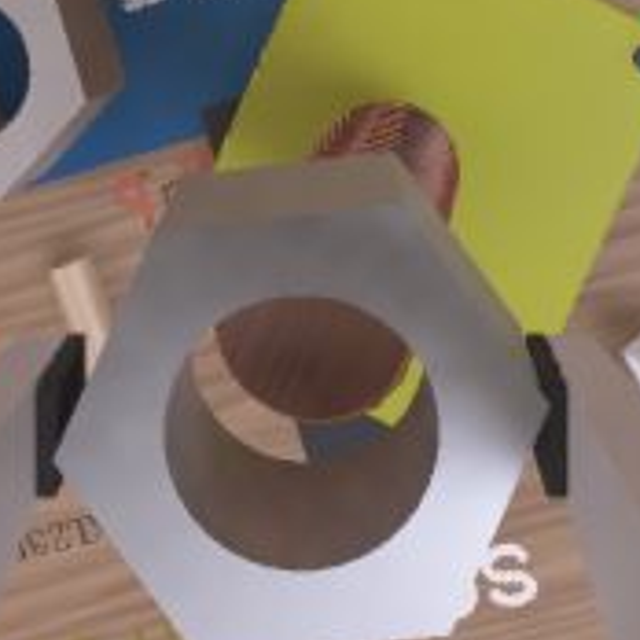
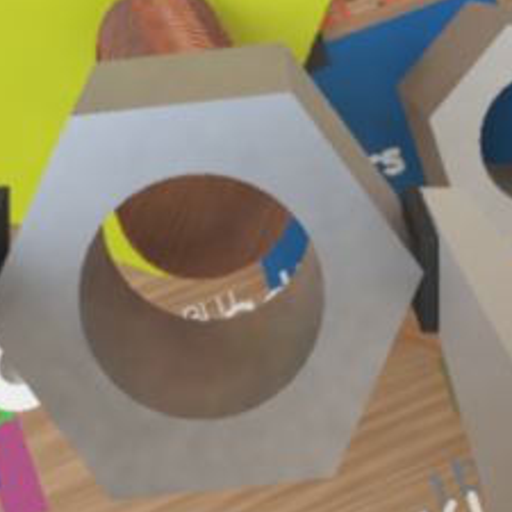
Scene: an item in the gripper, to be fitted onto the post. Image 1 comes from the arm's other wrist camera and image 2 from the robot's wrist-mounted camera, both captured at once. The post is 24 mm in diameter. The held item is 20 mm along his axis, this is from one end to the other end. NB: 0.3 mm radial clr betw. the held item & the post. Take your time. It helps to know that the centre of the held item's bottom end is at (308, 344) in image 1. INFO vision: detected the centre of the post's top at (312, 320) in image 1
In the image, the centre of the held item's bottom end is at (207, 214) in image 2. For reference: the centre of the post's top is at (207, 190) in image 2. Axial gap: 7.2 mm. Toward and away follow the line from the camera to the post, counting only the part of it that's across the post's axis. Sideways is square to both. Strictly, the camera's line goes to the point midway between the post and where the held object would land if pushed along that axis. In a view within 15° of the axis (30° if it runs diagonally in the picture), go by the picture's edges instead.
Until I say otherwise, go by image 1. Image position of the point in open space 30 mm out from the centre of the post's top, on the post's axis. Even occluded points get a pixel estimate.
(249, 440)

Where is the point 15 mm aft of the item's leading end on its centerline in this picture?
(303, 407)

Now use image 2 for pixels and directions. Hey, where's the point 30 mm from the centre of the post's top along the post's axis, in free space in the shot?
(246, 308)

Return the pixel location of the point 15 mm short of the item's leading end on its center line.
(203, 272)

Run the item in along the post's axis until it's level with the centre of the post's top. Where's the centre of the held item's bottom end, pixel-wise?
(200, 190)

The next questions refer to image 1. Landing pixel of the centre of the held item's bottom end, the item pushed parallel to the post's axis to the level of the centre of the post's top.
(320, 320)

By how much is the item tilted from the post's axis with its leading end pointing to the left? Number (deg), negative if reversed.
8.3

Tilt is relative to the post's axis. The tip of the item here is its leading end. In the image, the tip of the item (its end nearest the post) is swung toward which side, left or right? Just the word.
left

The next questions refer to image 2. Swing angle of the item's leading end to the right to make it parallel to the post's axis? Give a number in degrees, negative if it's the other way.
-8.4
